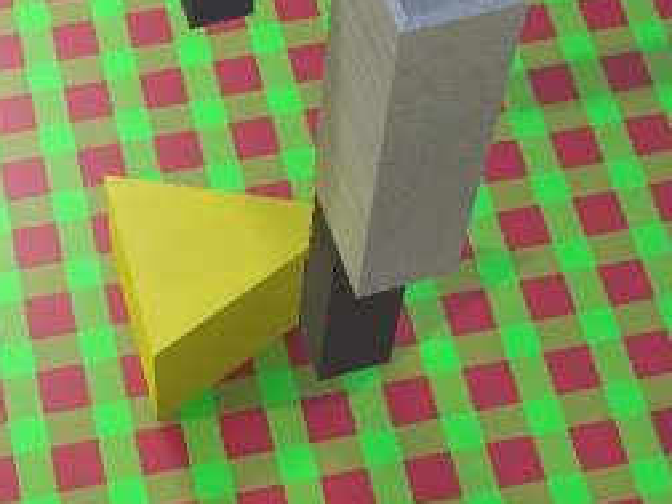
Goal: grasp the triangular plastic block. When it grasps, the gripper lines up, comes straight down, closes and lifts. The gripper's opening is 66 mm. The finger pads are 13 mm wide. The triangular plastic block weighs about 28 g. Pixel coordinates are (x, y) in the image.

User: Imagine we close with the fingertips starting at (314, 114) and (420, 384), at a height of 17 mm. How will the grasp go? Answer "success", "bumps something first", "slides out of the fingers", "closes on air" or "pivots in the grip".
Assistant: success
